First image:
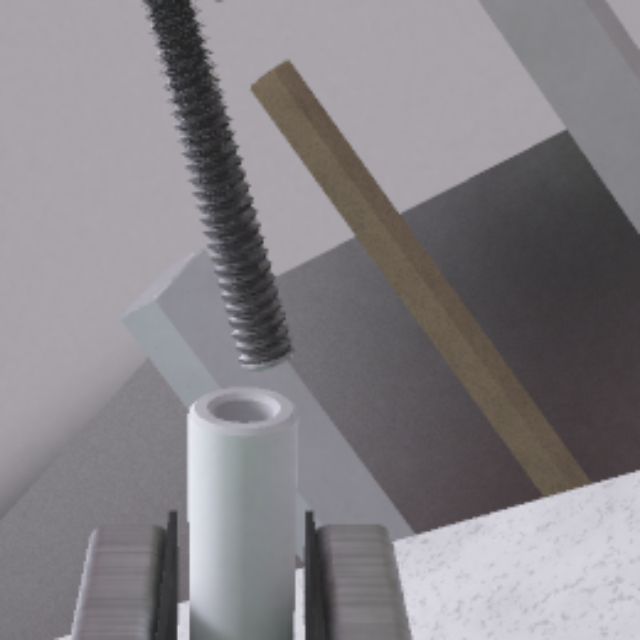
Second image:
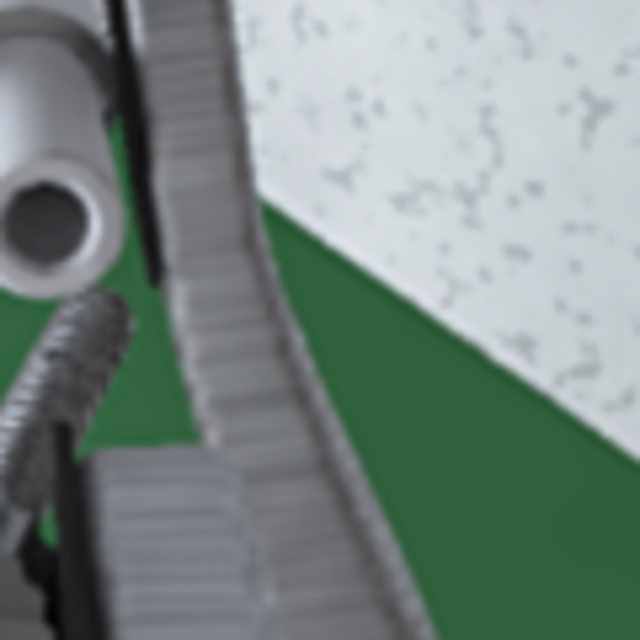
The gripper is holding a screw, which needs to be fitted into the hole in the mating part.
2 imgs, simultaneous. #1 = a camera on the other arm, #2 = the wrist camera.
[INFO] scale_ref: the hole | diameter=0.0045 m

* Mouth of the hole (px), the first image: [243, 407]
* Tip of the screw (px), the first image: [268, 360]
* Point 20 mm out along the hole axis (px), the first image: [246, 136]
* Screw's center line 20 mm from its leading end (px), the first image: [191, 80]
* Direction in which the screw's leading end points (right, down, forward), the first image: [0.26, 0.95, 0.15]
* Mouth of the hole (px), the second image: [47, 226]
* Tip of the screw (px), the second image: [96, 321]
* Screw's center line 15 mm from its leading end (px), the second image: [27, 449]
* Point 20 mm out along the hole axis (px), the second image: [74, 393]
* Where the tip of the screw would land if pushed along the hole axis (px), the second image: [89, 282]
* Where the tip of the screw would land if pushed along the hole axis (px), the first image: [267, 426]
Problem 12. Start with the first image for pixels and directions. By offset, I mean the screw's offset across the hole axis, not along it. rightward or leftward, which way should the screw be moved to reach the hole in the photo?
leftward
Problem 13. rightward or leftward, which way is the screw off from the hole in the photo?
rightward
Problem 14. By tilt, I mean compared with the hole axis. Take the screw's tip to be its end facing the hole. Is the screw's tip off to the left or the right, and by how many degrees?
The right, 16°
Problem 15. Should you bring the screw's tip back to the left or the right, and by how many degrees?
The left, 16°
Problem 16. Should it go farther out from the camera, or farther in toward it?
Farther out from the camera, 3.3 mm.
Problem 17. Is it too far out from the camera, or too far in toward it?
Too far in toward the camera, 3.3 mm.
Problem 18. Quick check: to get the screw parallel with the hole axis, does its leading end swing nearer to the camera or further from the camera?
Further
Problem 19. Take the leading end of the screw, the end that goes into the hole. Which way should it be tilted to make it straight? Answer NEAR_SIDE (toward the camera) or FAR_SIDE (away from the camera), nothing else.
FAR_SIDE
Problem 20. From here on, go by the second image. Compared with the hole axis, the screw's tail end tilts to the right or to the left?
Left
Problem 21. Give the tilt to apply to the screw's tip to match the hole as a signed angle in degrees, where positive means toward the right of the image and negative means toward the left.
-16°
